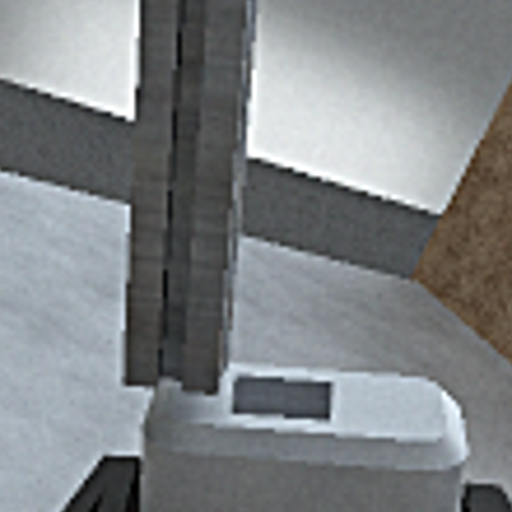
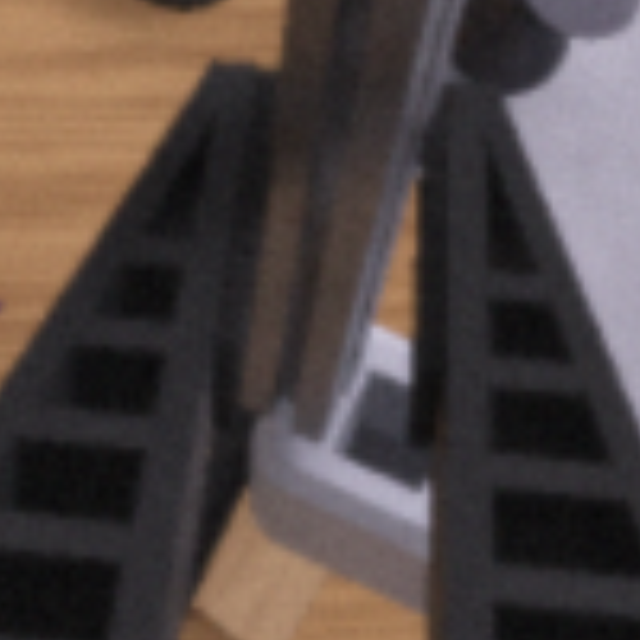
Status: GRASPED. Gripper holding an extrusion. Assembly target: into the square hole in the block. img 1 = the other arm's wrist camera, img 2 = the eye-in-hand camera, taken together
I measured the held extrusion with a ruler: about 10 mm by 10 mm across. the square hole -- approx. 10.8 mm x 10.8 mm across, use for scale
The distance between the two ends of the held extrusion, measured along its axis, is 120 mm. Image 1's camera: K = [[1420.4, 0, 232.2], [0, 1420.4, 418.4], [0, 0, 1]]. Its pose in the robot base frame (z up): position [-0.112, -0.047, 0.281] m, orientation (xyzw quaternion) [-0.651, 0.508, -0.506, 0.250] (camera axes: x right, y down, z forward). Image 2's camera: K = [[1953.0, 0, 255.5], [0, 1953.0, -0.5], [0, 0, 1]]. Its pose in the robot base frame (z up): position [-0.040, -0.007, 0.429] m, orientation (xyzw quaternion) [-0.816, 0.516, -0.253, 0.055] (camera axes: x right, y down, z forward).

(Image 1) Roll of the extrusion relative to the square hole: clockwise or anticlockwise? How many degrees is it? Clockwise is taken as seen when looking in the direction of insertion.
2.5 degrees clockwise
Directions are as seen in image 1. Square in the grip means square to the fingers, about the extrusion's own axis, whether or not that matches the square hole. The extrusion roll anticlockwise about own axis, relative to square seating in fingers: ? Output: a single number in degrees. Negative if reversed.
-22.3
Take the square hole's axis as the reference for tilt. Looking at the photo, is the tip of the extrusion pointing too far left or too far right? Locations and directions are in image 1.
It's pointing too far left.
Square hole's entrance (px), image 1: [281, 397]
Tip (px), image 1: [177, 372]
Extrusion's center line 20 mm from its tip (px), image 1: [188, 189]
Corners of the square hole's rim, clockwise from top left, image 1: [235, 374], [332, 381], [331, 421], [227, 413]
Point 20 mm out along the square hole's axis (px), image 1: [294, 216]
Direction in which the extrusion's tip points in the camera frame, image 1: [-0.08, 0.91, 0.41]
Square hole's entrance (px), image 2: [394, 429]
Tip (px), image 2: [300, 386]
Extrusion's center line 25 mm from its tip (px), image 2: [316, 309]
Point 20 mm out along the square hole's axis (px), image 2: [410, 370]
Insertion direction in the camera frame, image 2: [-0.02, 0.49, 0.87]
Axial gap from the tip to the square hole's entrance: 2.3 mm
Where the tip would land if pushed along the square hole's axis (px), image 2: [299, 393]
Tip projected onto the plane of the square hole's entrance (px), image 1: [176, 392]
